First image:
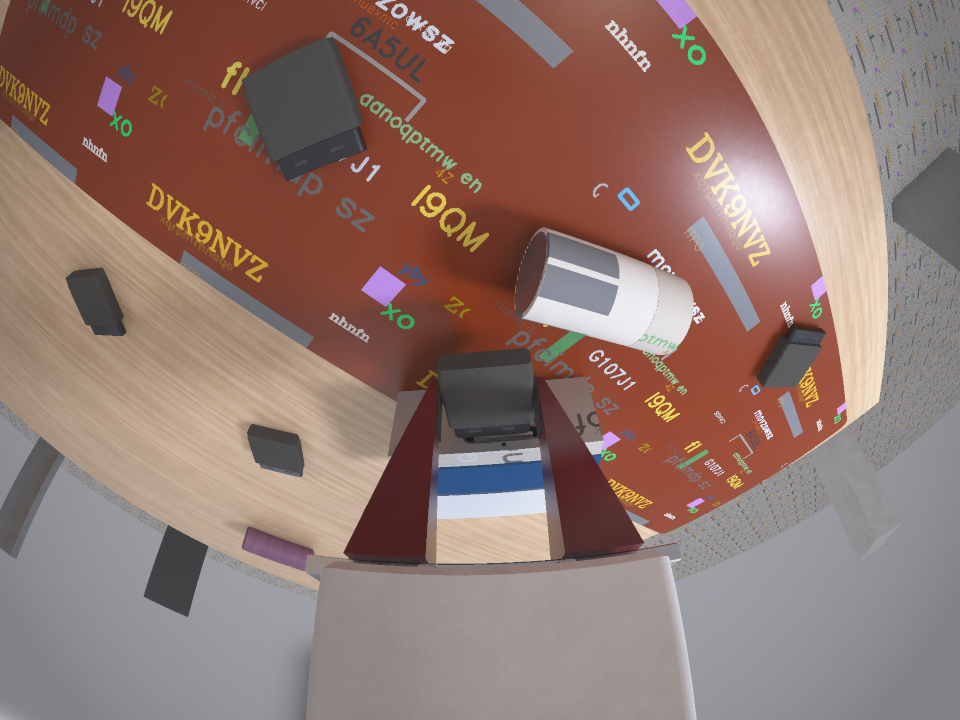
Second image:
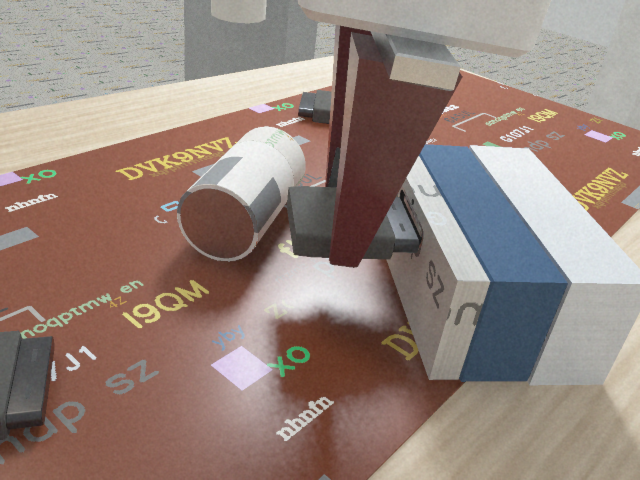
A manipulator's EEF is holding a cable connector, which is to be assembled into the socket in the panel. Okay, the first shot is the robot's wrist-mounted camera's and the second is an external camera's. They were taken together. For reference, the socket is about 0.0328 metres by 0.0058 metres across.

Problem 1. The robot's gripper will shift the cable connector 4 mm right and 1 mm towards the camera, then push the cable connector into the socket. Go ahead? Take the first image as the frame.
Yes. It's already straight, so go ahead.
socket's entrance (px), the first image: (503, 434)
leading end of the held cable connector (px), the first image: (492, 431)
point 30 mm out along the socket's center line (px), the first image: (498, 385)
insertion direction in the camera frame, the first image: [0.10, 0.76, 0.64]
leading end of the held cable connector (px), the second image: (407, 223)
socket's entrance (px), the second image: (410, 215)
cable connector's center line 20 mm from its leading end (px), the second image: (352, 221)
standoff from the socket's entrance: 2 mm
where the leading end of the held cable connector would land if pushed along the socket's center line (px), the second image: (412, 223)
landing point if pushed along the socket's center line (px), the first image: (492, 433)
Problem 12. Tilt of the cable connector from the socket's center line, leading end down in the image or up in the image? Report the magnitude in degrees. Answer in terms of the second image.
0.1° down
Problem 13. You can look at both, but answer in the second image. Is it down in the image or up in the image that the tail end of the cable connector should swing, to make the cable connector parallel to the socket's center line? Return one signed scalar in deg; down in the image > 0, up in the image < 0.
0.1
